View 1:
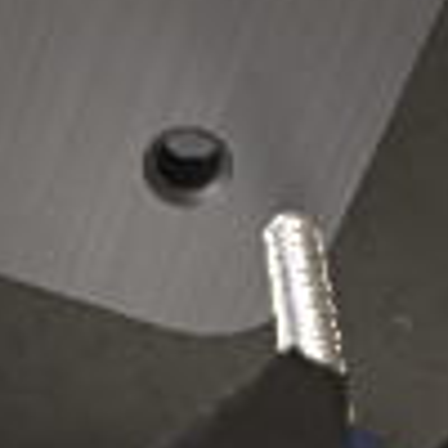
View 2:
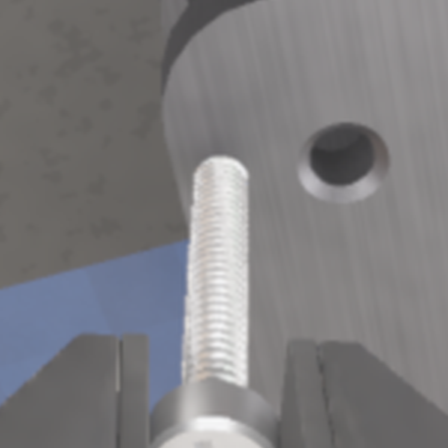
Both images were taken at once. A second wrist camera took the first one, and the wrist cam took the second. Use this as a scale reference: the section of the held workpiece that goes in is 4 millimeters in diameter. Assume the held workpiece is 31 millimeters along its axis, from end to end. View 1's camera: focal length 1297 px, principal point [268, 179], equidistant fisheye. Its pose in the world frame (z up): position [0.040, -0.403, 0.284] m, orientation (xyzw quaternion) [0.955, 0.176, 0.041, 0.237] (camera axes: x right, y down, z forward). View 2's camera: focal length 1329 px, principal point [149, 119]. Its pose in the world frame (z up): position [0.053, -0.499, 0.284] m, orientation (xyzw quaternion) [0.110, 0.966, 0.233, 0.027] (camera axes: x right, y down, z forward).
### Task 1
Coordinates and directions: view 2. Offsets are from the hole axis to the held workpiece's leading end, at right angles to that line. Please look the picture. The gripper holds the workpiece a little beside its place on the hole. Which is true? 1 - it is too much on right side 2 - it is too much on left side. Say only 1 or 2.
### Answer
2
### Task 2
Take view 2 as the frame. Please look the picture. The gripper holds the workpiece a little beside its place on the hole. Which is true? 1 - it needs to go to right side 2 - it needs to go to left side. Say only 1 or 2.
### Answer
1
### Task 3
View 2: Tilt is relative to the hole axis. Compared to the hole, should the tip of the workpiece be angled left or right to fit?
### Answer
Left.
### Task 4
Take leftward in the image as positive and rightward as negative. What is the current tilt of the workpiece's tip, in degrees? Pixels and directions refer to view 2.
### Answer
-3.8°
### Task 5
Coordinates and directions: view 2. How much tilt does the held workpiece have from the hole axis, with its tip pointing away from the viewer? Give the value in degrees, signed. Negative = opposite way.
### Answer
-1.0
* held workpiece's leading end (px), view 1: [292, 232]
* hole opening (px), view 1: [187, 167]
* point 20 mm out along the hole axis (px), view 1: [168, 314]
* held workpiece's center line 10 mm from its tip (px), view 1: [303, 305]
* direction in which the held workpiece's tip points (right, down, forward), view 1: [-0.06, -0.47, 0.88]
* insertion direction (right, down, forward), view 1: [0.01, -0.47, 0.88]
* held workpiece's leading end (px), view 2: [220, 177]
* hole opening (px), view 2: [343, 163]
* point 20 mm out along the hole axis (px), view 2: [384, 319]
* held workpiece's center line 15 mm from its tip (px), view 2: [217, 297]
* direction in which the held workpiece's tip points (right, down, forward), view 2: [0.06, -0.48, 0.87]
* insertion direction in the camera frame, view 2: [0.00, -0.46, 0.89]
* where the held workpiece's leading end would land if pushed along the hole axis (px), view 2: [220, 168]
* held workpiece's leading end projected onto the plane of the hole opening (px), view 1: [292, 223]
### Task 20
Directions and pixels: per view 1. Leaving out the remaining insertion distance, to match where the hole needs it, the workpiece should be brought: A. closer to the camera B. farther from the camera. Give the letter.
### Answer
A
